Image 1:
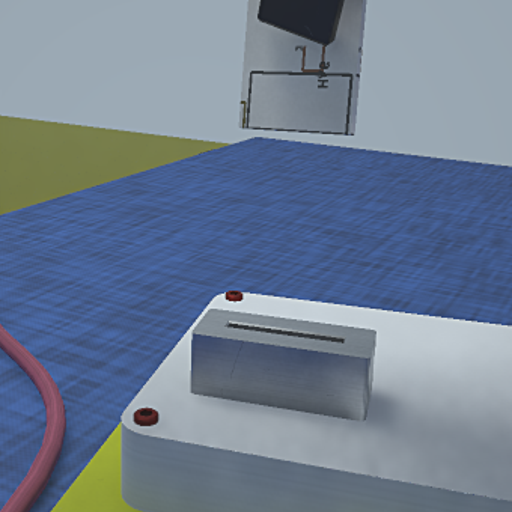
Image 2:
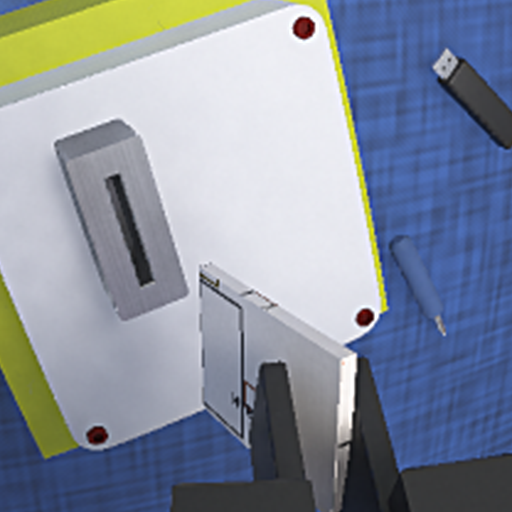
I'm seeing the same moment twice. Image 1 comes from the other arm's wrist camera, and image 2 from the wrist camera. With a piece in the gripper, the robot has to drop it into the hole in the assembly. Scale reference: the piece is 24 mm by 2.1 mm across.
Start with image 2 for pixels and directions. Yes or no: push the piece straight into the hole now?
No. Tilt the piece's rear end 9° left and 3° down in the image, pivoting on its leading end. Twist it 14° counterclockwise, as seen from its rear end. Then slide it straight in.
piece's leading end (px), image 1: (294, 131)
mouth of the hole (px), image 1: (284, 331)
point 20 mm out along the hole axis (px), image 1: (289, 241)
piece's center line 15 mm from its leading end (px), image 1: (301, 55)
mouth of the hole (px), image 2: (130, 232)
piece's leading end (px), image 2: (207, 338)
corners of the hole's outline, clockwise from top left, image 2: (105, 179), (119, 174), (154, 282), (141, 287)
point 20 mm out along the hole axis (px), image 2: (161, 275)
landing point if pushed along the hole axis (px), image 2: (130, 232)
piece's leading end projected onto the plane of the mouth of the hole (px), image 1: (283, 331)
